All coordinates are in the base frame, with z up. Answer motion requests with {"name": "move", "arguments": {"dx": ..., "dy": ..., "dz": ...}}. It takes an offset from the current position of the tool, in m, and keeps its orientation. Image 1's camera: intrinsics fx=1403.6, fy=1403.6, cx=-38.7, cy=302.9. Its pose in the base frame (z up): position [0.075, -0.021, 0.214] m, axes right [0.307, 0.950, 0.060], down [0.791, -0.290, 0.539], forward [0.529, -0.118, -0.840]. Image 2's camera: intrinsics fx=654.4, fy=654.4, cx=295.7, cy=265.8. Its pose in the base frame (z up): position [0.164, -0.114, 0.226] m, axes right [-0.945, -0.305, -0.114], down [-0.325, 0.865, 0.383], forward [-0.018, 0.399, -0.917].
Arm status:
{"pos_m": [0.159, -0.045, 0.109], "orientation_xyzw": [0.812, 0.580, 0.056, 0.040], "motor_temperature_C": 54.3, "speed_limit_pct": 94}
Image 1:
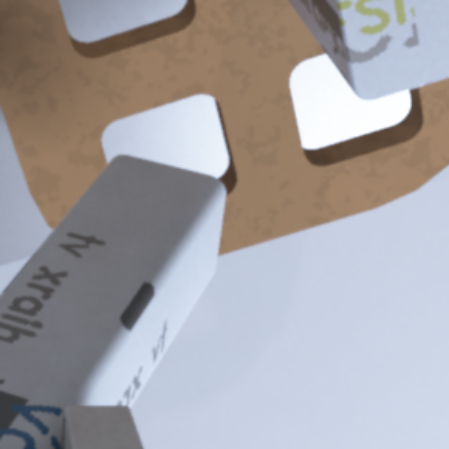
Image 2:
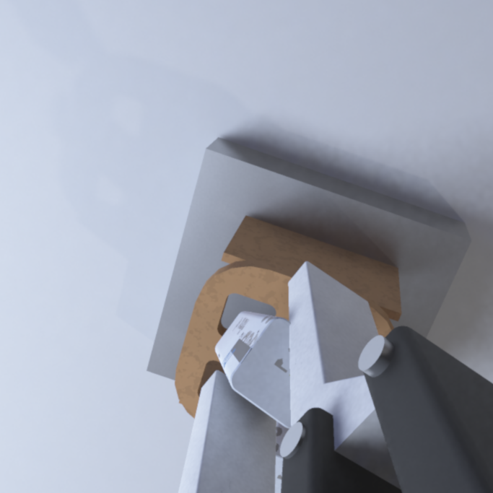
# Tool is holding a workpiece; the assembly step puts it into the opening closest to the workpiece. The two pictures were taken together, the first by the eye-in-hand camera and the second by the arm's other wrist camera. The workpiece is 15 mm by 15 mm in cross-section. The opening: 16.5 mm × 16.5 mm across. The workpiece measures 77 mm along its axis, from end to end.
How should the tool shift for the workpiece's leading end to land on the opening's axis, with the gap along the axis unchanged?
{"name": "move", "arguments": {"dx": 0.003, "dy": 0.004, "dz": 0.000}}
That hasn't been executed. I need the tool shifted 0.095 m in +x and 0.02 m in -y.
{"name": "move", "arguments": {"dx": 0.095, "dy": -0.020, "dz": 0.000}}
